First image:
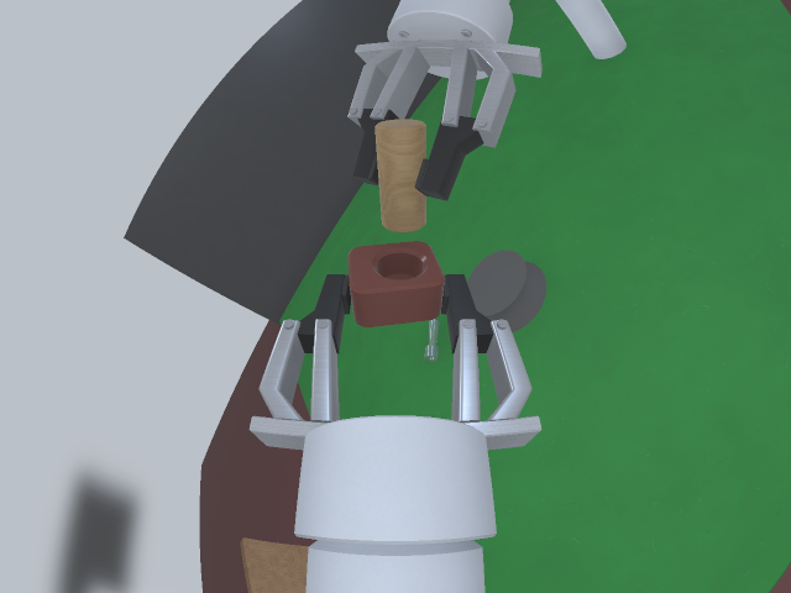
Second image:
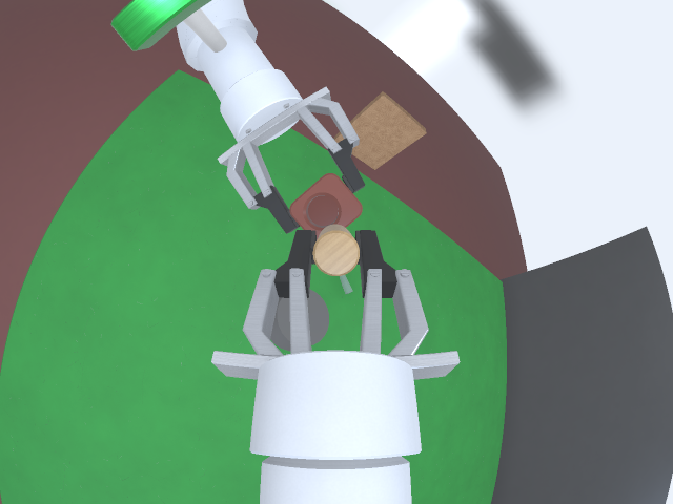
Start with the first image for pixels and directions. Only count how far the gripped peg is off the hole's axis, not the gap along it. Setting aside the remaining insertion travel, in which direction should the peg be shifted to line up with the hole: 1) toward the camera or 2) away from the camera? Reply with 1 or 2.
1
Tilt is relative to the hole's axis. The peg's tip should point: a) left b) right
a
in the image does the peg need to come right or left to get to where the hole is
left
